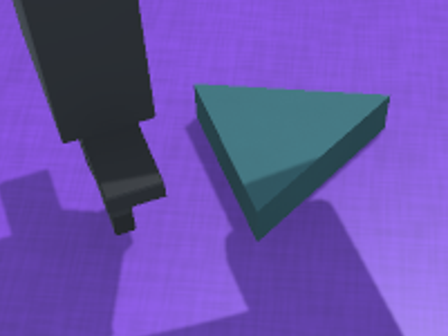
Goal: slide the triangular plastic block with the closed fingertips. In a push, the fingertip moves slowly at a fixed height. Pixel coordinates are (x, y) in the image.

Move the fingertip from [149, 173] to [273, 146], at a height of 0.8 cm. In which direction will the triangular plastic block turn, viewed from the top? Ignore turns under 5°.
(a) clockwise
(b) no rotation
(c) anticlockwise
b
